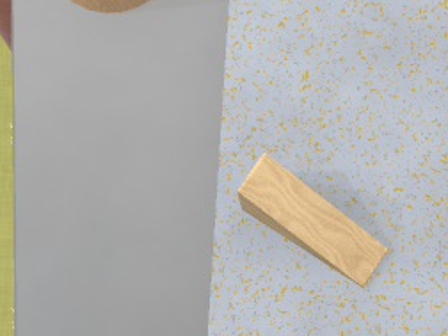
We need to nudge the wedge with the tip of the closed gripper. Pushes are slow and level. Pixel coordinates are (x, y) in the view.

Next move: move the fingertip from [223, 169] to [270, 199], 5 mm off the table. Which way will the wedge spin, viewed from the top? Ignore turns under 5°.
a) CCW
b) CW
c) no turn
c
